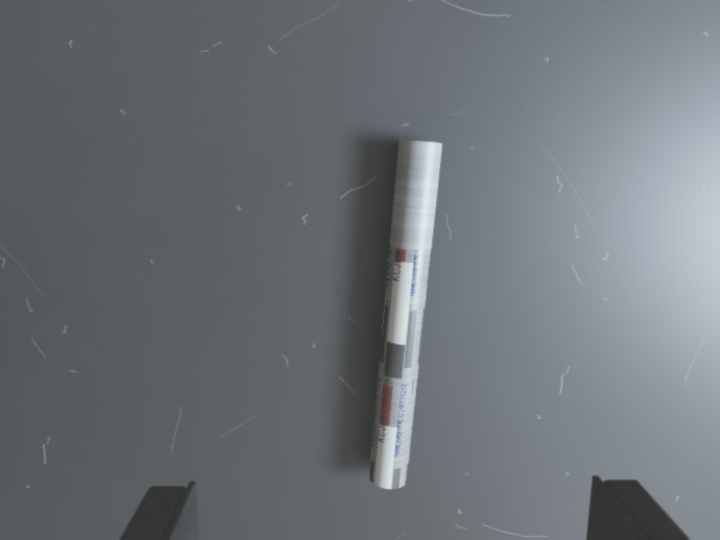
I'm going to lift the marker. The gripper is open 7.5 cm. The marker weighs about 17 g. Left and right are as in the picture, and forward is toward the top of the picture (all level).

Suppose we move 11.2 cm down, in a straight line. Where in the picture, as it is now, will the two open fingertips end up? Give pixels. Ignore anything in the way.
(271, 334) and (465, 333)

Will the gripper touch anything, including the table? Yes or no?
No
